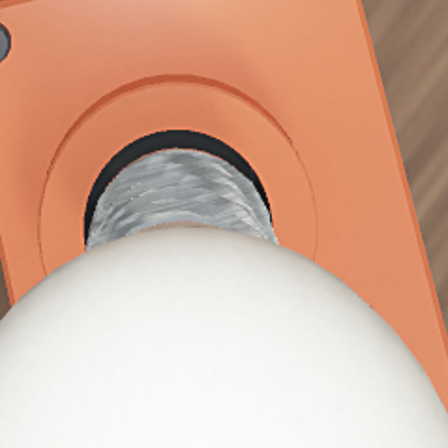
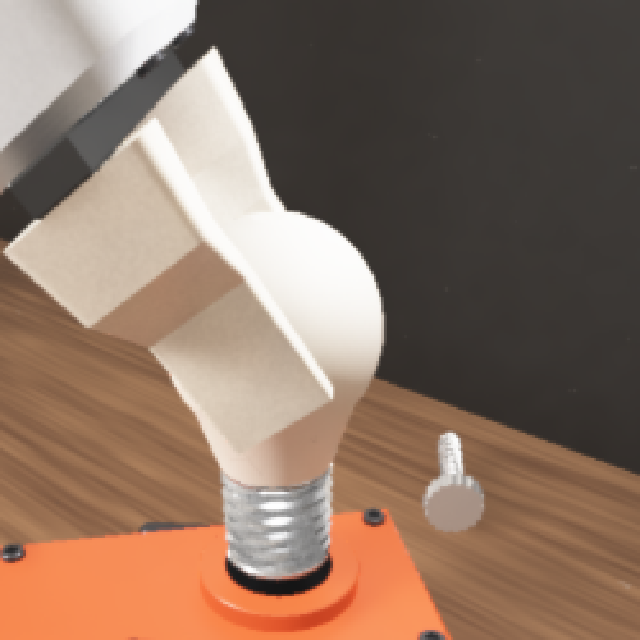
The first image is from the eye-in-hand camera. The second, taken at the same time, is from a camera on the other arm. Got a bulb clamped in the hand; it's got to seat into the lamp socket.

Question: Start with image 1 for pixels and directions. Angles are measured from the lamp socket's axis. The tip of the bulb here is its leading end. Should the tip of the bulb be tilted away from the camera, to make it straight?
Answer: Yes

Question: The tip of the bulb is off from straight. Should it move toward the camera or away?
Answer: away
